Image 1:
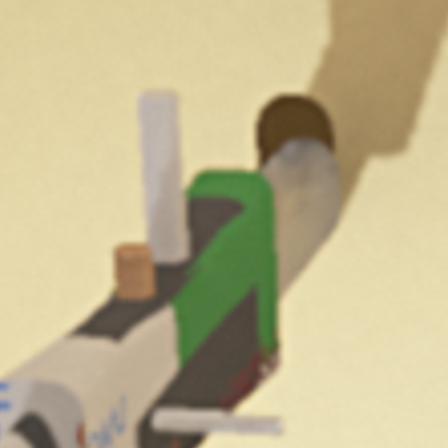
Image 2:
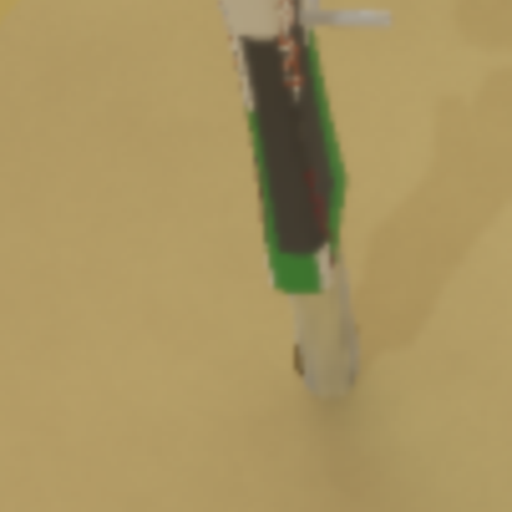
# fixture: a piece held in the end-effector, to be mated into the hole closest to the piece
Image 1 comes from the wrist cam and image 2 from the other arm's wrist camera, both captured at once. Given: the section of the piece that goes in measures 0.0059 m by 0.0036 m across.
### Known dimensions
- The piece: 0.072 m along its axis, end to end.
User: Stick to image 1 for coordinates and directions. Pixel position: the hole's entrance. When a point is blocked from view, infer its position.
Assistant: (295, 152)
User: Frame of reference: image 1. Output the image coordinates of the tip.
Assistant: (308, 189)
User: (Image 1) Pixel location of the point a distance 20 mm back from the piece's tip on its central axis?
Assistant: (205, 311)
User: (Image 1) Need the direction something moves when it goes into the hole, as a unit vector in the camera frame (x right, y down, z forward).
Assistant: [0.18, -0.40, 0.90]
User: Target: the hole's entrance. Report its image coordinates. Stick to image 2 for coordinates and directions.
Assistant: (325, 346)
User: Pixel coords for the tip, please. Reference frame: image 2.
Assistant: (332, 367)
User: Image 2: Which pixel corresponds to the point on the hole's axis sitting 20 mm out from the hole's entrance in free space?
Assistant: (291, 150)
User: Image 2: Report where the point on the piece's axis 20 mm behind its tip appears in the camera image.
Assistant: (298, 173)
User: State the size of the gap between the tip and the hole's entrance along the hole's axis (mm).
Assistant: 0.1 mm
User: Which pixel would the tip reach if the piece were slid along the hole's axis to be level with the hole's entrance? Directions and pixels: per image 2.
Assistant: (332, 368)
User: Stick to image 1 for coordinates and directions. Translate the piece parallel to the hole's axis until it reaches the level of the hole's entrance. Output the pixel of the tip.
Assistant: (309, 189)
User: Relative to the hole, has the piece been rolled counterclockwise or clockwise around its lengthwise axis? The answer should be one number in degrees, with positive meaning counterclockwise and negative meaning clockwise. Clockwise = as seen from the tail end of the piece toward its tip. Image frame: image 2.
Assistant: 0
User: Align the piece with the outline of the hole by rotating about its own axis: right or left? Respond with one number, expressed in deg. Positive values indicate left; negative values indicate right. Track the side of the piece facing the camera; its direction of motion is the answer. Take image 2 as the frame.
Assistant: 0
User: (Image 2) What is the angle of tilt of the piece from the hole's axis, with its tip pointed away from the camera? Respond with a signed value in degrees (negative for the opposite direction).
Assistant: 0
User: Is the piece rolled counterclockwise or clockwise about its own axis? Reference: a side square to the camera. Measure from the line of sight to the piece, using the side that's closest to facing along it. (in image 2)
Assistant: clockwise
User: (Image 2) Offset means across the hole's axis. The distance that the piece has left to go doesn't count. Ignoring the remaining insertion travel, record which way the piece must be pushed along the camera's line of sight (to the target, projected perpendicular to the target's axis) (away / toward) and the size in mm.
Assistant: Away, 2.1 mm
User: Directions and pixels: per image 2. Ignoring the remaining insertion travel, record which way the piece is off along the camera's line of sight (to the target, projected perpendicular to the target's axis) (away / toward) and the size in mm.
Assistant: Toward, 2.1 mm
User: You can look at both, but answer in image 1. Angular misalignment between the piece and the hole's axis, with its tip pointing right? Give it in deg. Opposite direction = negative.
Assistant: 0
